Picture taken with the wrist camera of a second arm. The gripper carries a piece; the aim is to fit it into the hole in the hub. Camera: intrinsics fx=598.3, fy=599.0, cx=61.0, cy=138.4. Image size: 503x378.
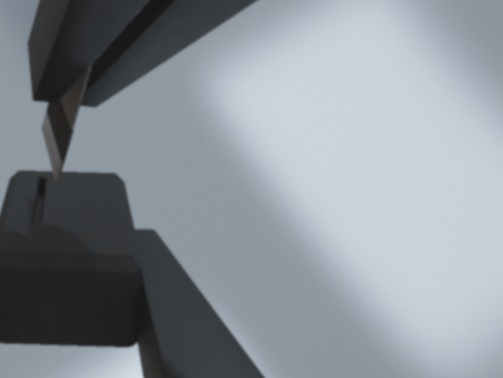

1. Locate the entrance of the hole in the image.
(39, 197)
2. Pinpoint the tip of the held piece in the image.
(49, 153)
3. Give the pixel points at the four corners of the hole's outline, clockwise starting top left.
(38, 176), (46, 177), (41, 222), (31, 221)
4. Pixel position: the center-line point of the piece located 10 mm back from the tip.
(62, 104)
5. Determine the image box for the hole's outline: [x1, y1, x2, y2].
[31, 176, 46, 222]
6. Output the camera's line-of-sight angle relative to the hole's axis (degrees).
66.9 degrees
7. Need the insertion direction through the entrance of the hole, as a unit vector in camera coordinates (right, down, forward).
[-0.02, 0.95, 0.30]
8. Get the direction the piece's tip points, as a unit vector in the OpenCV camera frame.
[-0.25, 0.88, 0.41]
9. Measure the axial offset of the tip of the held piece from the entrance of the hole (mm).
10.4 mm
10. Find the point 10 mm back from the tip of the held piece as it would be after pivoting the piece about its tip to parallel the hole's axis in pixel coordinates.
(50, 100)
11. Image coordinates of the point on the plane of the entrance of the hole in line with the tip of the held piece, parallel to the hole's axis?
(48, 205)
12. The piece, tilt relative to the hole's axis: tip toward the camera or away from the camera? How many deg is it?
away, 7.5 degrees
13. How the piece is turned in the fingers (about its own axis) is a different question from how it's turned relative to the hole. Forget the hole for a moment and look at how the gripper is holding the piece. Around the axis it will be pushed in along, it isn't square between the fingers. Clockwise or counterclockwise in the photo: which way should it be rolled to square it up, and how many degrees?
counterclockwise, 10.9 degrees
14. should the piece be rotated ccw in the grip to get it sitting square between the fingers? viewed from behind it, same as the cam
yes
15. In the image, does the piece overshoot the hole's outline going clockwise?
No.
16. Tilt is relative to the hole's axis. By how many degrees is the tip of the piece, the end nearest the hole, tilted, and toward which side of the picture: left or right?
12.8° to the left
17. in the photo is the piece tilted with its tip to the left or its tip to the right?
left
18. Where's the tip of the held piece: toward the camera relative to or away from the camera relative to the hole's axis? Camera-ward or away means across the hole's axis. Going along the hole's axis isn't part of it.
toward
